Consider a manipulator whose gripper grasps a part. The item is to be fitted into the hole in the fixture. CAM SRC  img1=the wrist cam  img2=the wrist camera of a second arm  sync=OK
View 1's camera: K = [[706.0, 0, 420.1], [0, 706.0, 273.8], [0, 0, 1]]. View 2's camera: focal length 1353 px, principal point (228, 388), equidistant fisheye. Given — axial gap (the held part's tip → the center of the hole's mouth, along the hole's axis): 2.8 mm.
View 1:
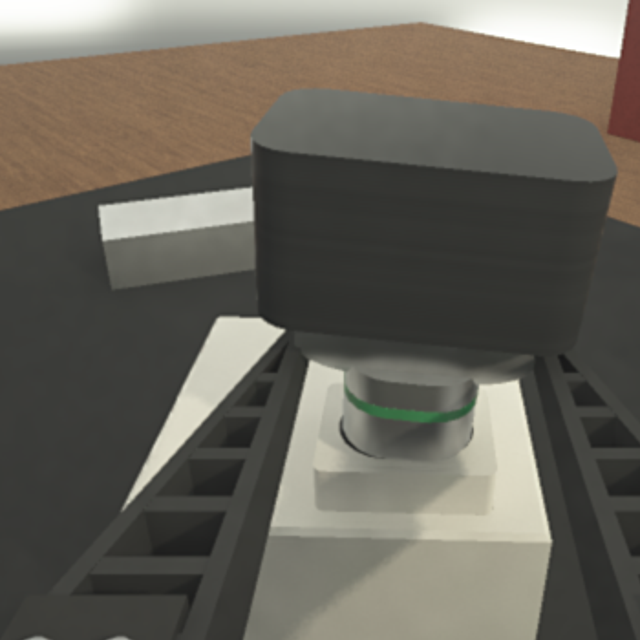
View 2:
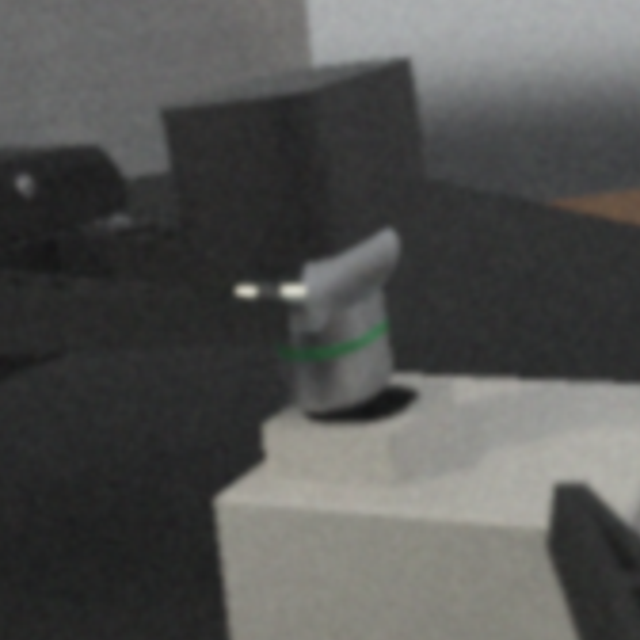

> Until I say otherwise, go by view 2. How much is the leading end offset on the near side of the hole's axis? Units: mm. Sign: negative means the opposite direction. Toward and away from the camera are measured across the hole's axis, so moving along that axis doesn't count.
-1.8
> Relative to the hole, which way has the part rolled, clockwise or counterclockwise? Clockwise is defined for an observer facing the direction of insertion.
clockwise
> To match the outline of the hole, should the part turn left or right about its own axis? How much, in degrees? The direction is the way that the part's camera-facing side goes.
right, 3 degrees
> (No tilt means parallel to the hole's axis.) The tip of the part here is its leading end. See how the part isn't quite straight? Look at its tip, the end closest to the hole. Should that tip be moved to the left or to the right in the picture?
Left
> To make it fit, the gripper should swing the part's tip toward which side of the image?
Left
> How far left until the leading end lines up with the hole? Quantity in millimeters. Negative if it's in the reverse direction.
-4.1
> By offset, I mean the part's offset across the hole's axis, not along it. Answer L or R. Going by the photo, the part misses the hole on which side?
L
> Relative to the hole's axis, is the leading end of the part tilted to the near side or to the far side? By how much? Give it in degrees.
far side, 1 degree
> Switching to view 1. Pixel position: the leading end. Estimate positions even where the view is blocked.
(406, 428)
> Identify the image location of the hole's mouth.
(406, 425)
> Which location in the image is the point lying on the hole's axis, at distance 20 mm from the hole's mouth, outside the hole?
(409, 347)
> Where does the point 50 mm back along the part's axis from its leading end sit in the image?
(428, 210)
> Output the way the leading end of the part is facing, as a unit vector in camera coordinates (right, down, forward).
[-0.08, 0.86, 0.50]
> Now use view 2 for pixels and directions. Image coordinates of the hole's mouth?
(362, 403)
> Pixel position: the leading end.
(341, 389)
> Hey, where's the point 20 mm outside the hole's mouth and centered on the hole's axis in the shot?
(354, 309)
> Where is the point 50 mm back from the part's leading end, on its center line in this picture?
(303, 151)
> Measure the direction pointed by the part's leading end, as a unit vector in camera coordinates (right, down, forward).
[0.17, 0.94, 0.29]
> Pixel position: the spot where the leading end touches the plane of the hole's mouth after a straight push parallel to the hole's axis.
(342, 402)
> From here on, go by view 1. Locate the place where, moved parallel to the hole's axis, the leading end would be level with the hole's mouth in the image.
(406, 439)
